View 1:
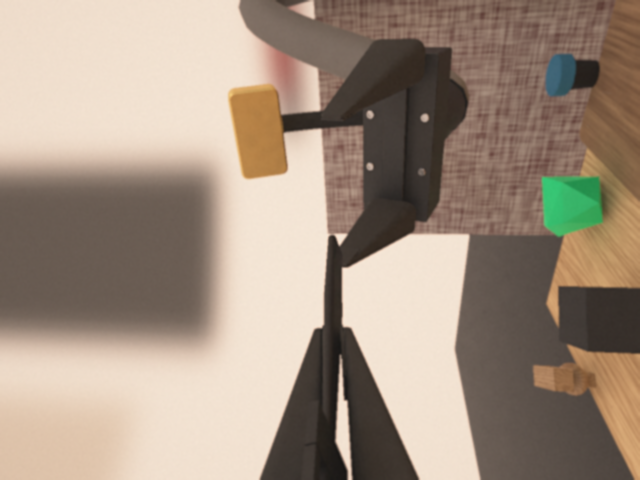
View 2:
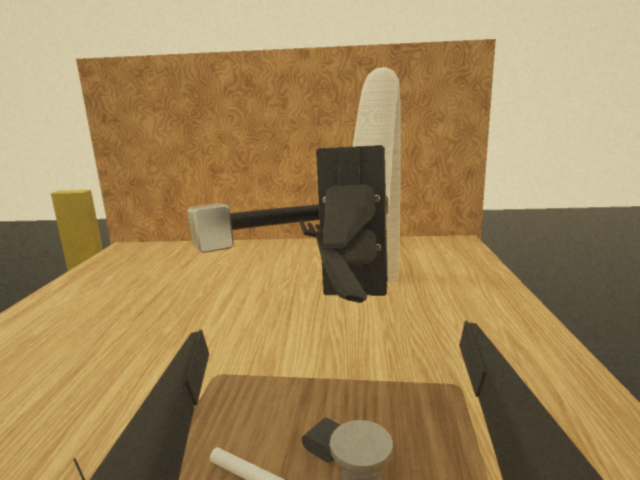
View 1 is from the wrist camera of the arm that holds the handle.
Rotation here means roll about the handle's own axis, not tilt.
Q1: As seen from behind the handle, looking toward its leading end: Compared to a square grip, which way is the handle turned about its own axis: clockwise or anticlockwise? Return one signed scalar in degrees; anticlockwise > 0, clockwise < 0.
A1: 16
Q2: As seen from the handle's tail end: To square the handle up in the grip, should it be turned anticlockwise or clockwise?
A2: Clockwise
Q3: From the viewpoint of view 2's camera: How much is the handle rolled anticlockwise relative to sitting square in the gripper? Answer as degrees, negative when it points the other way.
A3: -16
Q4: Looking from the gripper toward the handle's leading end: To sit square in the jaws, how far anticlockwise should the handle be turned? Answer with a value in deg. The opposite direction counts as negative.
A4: -16
